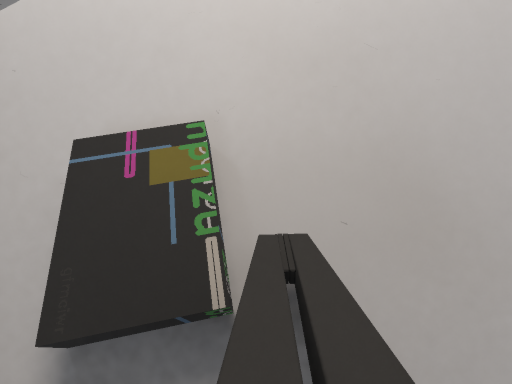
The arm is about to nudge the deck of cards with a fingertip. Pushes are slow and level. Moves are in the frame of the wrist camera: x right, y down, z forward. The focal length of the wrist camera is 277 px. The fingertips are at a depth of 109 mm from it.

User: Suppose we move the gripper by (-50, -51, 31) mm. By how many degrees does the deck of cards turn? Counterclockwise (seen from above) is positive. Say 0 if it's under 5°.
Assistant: 21
